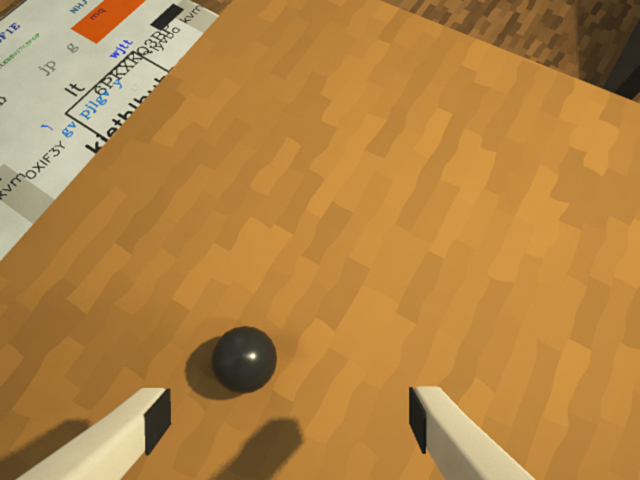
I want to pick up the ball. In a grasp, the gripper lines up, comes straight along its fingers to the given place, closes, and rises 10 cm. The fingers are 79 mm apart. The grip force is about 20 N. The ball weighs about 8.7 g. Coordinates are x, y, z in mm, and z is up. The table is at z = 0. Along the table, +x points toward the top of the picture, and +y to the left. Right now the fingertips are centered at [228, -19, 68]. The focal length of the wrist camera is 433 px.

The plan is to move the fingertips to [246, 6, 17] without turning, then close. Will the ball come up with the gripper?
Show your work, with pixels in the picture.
Open fingertips: [158, 366] and [331, 365]
Their height above the table: 17 mm
Way in: clear.
The fingers overlap it by 12 mm from their tips.
Width at the pads: 28 mm
Once gripped, the pads press on it about 10° from head-on.
Weight: about 8.7 g
Center of mass: [244, 359]
The pads can hold that.
Answer: Yes

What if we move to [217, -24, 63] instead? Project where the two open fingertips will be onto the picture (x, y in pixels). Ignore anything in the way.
[186, 442] and [423, 440]

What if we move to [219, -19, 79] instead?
[155, 437] and [417, 436]
